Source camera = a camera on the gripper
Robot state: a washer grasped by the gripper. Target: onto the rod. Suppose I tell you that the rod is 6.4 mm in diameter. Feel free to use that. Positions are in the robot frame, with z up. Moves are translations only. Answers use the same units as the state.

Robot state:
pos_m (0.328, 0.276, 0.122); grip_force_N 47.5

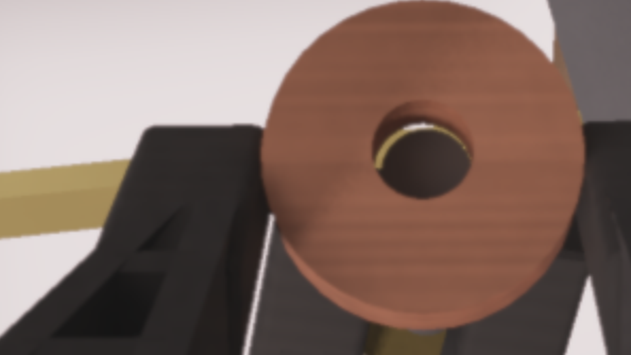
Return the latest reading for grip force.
47.5 N
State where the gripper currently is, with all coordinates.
(0.328, 0.276, 0.122)
